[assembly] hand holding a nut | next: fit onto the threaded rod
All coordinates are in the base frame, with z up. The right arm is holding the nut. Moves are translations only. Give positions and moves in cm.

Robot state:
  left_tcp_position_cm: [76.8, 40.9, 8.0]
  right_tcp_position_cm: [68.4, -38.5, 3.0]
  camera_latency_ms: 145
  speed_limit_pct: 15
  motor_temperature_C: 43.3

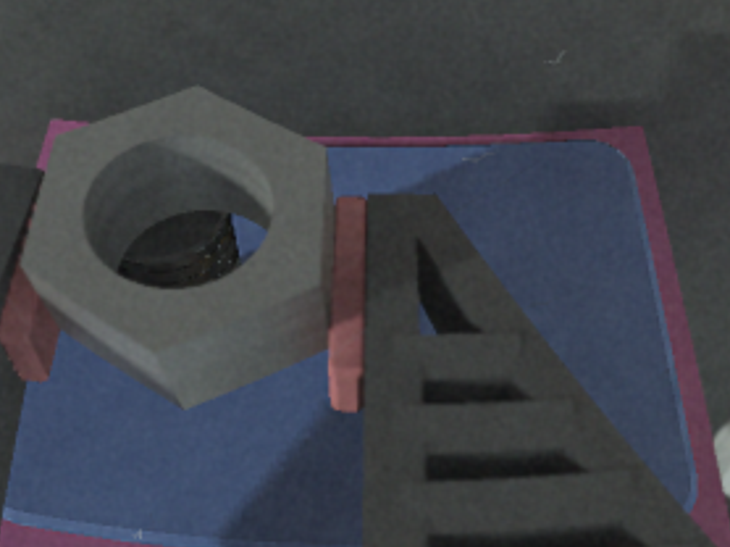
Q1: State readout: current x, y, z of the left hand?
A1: [76.8, 40.9, 8.0]
